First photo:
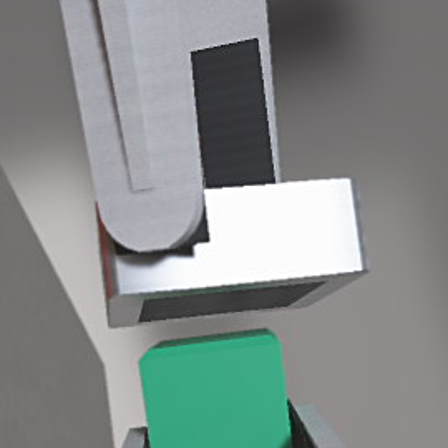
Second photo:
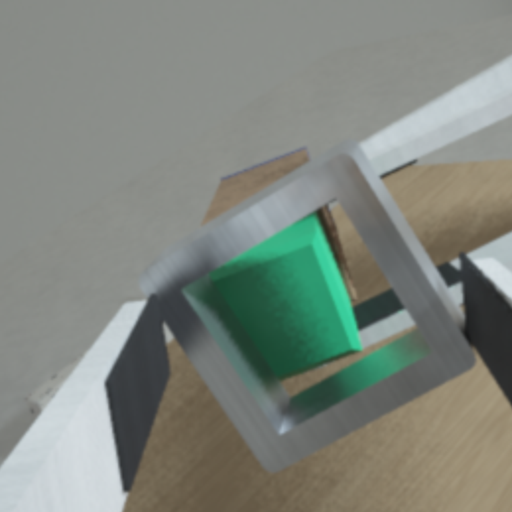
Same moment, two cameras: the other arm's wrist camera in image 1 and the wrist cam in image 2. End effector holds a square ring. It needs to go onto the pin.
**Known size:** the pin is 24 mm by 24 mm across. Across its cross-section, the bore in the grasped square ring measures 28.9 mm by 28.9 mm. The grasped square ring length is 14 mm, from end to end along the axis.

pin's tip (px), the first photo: (211, 338)
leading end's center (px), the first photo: (225, 303)
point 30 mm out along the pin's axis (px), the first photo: (189, 171)
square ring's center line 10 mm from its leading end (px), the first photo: (217, 246)
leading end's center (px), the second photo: (315, 291)
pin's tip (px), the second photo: (278, 317)
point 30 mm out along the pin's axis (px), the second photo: (277, 376)
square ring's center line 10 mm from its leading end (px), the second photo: (309, 311)
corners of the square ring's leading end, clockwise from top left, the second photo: (157, 252), (353, 134), (474, 331), (281, 435)
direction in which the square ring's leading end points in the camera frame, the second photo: [0.08, -0.24, 0.97]
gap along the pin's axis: 0.61 cm
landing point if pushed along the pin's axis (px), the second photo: (314, 282)
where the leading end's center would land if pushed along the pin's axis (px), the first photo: (229, 338)

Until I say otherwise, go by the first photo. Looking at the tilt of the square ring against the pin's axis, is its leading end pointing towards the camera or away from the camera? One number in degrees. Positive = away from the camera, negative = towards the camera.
-9

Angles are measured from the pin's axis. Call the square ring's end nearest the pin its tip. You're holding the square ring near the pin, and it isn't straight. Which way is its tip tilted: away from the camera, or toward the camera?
toward

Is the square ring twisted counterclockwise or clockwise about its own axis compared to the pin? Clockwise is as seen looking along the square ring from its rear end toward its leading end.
counterclockwise

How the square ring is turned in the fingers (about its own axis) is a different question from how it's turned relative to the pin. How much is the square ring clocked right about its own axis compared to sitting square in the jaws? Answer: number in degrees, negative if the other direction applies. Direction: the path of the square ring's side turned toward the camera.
+26

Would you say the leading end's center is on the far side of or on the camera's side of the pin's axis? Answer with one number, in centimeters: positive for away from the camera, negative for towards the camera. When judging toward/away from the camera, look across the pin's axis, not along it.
-0.85

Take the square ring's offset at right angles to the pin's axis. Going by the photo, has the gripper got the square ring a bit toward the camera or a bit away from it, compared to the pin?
A bit toward the camera, 8.5 mm.

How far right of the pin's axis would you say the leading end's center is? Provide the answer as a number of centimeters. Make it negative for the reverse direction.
+0.32

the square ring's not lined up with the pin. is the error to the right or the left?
to the right
